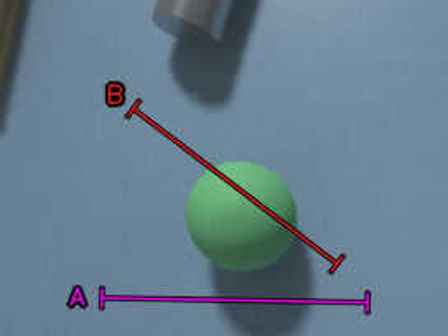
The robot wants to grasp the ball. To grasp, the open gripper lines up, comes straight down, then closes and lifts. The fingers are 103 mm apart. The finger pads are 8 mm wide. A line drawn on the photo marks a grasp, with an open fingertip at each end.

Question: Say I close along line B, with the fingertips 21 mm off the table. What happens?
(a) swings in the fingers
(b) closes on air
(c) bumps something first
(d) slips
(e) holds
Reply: e
